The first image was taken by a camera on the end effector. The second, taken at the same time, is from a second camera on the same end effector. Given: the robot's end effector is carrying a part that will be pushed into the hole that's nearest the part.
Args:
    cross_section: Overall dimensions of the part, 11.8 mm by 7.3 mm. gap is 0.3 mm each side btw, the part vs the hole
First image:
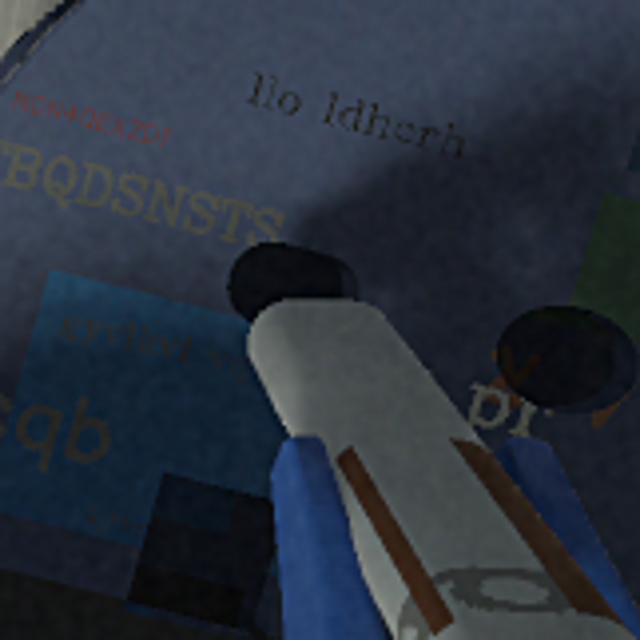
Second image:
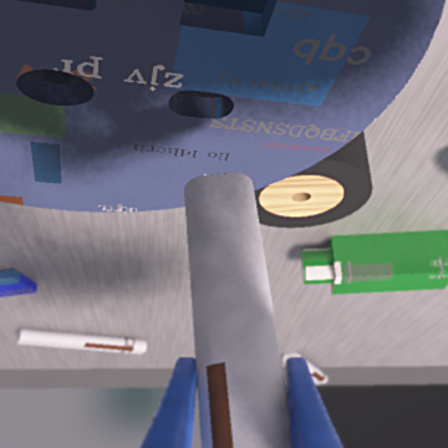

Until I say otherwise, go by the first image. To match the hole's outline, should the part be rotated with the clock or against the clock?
with

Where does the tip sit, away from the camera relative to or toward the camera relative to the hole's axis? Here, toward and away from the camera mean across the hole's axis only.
toward

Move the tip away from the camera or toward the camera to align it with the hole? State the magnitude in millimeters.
away, 1.9 mm

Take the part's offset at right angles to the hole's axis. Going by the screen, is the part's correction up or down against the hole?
The correction is up on the screen.

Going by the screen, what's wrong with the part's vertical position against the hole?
It's low

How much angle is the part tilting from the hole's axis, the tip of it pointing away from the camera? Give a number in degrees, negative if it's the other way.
+0.5
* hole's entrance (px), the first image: (293,290)
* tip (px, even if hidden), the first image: (318,340)
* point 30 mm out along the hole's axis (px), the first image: (396,322)
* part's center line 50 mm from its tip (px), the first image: (477,587)
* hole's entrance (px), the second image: (201,105)
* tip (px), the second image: (218,186)
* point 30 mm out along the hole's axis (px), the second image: (202,250)
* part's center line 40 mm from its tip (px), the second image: (244,417)
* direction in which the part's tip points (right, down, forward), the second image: [-0.11, -0.78, 0.61]
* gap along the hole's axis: 19.3 mm
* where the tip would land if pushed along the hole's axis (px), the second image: (216,95)
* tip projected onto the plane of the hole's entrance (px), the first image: (260,317)

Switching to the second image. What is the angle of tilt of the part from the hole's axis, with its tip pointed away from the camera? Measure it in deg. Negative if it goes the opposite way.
+11.1

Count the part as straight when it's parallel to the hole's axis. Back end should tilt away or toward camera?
away

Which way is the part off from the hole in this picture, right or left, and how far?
Right, 2.8 mm

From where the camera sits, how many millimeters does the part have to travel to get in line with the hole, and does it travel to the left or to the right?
2.8 mm, to the left

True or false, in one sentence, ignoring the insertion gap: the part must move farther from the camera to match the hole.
True, it must move farther from the camera.
